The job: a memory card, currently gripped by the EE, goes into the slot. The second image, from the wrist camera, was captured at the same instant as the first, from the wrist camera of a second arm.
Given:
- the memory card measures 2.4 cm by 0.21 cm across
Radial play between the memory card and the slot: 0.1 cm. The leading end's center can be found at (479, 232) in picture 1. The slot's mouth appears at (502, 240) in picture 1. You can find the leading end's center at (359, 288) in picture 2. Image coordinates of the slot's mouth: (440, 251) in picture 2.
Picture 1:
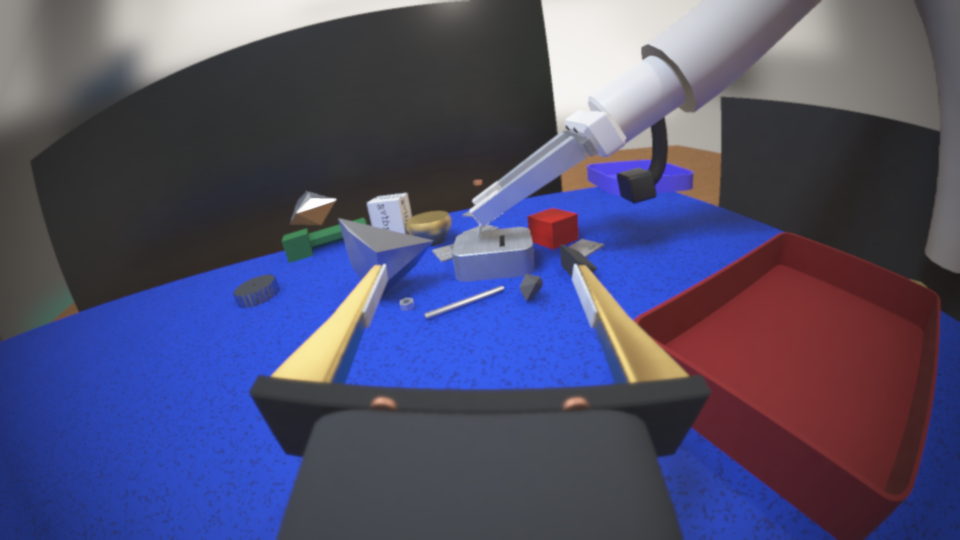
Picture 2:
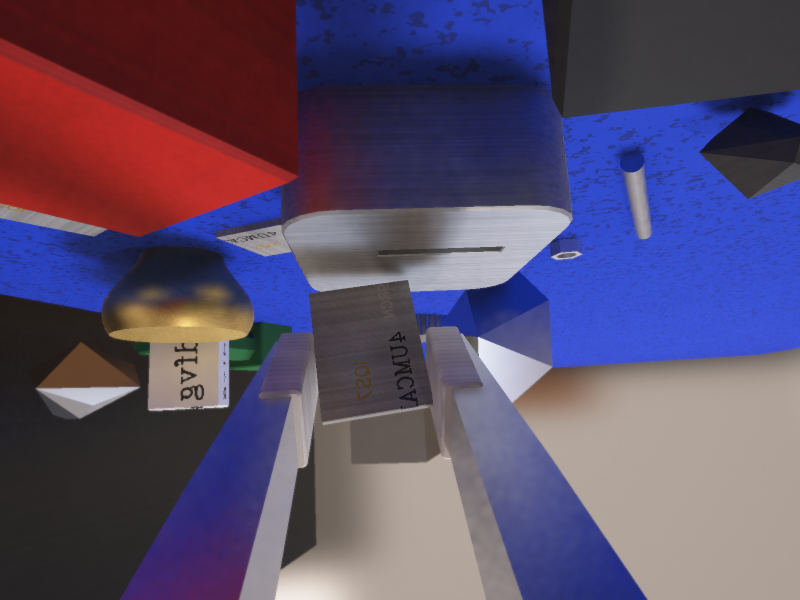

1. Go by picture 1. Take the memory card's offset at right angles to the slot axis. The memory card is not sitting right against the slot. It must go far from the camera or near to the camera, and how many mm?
Near to the camera, by 19 mm.
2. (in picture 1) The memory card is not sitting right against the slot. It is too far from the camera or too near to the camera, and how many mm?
Too far from the camera, by 19 mm.
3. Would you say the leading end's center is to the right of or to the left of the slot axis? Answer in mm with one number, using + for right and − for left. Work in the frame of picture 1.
-18
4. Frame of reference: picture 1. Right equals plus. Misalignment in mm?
-18 mm
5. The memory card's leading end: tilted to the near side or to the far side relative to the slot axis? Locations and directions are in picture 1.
Far side
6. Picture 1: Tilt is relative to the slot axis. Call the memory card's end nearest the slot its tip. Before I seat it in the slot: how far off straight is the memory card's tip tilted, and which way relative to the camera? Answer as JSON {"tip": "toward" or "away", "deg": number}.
{"tip": "away", "deg": 8}
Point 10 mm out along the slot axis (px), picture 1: (500, 229)
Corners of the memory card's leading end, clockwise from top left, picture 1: (478, 226), (481, 227), (479, 239), (477, 238)
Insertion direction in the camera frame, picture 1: [0.13, 0.90, 0.41]
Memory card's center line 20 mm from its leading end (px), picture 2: (370, 363)
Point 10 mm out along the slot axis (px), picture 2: (443, 298)
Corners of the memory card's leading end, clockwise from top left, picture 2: (308, 292), (407, 279), (407, 283), (309, 297)
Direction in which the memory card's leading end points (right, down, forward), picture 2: [-0.18, -0.86, 0.48]
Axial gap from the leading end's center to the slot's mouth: 3 mm
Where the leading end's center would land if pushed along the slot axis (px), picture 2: (358, 276)
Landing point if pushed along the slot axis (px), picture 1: (479, 235)
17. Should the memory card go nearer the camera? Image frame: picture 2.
Yes
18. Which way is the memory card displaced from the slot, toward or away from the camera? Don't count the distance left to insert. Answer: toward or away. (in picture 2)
away
